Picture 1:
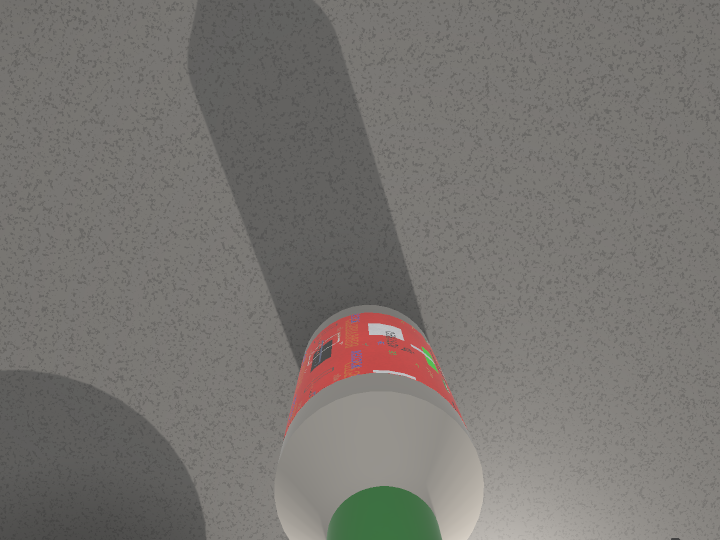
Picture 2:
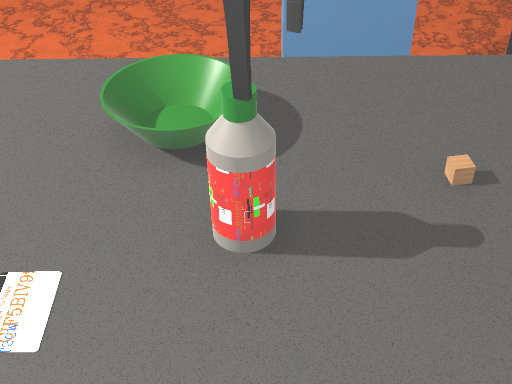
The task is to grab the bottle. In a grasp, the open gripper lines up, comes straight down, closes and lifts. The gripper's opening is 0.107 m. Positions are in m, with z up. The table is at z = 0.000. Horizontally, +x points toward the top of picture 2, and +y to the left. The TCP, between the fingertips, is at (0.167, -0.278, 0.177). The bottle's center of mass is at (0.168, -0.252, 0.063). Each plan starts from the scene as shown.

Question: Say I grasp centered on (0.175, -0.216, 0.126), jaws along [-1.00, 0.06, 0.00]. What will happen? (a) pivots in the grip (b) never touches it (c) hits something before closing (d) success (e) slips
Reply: b

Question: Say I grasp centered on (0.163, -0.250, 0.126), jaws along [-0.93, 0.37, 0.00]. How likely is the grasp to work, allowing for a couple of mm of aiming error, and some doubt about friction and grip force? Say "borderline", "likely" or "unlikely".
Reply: likely

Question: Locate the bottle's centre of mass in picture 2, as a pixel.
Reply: (242, 177)
